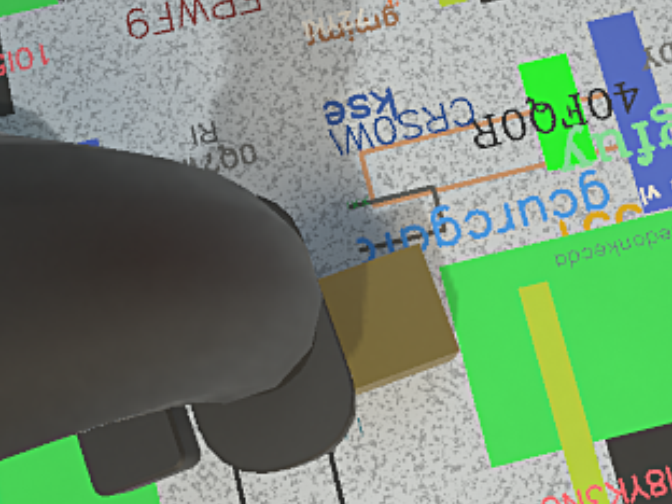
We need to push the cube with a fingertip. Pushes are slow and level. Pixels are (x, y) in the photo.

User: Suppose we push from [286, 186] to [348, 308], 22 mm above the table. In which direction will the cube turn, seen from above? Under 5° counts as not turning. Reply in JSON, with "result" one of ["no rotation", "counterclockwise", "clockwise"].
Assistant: {"result": "counterclockwise"}

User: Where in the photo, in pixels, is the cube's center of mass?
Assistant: [384, 322]

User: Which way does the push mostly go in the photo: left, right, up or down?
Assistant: down
